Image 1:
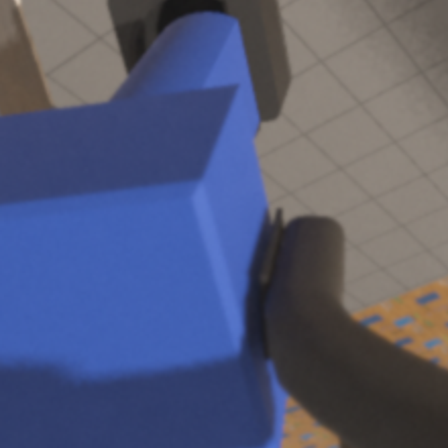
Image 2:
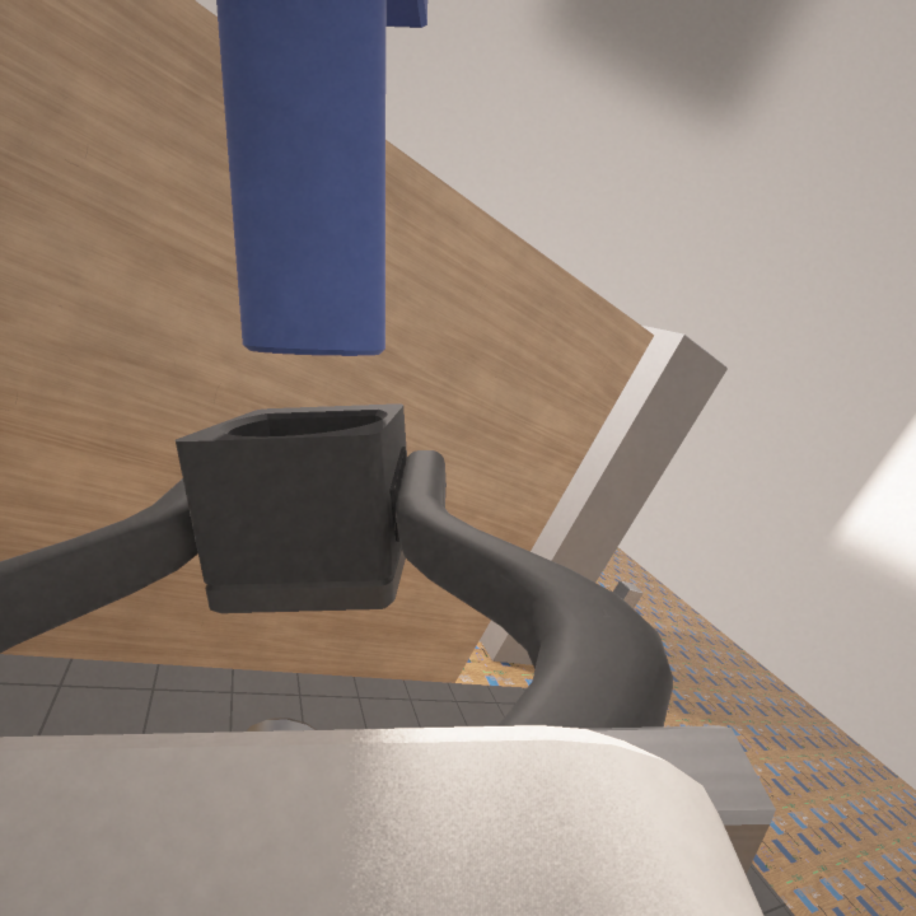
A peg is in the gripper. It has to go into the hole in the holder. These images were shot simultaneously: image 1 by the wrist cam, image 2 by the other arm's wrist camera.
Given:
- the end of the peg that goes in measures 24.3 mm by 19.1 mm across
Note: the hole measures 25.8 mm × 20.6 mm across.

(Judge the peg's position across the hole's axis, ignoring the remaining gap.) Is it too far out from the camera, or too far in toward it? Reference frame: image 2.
Too far out from the camera, 5 mm.

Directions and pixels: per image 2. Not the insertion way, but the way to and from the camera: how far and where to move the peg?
5 mm closer to the camera

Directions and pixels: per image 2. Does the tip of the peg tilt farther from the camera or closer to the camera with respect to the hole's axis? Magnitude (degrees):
Farther, 1 degree

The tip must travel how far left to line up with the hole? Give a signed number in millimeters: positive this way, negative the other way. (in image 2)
3

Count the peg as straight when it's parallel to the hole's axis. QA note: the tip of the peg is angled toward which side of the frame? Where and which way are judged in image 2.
Left

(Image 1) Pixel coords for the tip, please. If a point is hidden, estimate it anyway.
(214, 75)

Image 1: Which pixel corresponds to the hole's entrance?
(196, 59)

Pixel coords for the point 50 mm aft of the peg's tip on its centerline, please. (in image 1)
(153, 199)

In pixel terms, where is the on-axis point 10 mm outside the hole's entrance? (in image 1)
(185, 71)

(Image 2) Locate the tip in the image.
(316, 351)

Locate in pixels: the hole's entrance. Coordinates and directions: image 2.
(307, 419)

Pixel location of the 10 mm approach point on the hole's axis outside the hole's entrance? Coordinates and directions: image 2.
(300, 361)

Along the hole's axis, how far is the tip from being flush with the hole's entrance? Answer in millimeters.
11 mm

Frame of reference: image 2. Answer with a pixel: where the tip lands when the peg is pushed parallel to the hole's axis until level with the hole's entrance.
(324, 413)

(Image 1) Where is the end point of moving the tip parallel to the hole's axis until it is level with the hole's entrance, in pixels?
(224, 61)

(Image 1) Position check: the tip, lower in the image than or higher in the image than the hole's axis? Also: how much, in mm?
0 mm
